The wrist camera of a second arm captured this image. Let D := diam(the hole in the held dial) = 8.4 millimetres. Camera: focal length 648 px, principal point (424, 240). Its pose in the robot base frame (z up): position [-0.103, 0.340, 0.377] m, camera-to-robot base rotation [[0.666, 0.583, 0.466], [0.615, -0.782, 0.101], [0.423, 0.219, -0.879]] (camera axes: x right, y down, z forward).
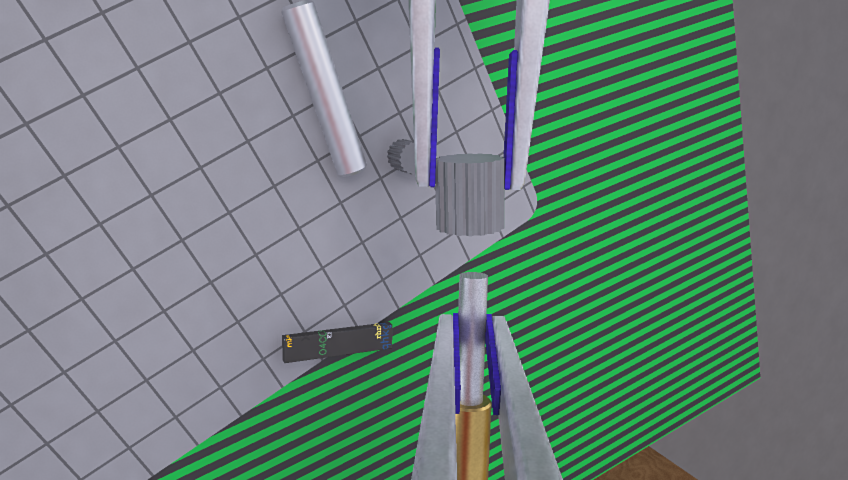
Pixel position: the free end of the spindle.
(473, 275)
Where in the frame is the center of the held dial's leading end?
(470, 227)
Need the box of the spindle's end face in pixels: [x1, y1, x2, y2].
[459, 271, 488, 279]
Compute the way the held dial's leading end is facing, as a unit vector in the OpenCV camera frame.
[0.03, 0.96, 0.26]
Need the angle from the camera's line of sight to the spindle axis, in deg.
75.7 degrees
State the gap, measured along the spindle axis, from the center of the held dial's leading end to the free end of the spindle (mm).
14 mm
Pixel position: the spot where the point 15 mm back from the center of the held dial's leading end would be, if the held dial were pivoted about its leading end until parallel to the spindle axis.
(472, 174)
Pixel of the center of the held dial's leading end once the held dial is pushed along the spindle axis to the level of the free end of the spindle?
(468, 275)
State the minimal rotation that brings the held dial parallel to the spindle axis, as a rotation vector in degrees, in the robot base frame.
[-2, -2, -4]
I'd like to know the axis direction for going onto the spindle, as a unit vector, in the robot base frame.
[0.65, -0.76, 0.03]
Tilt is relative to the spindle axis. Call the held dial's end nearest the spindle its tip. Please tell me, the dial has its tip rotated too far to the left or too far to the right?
Too far to the right.
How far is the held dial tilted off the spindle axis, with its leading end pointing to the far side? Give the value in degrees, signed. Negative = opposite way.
+4.1
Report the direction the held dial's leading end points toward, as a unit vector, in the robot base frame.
[0.70, -0.71, -0.01]
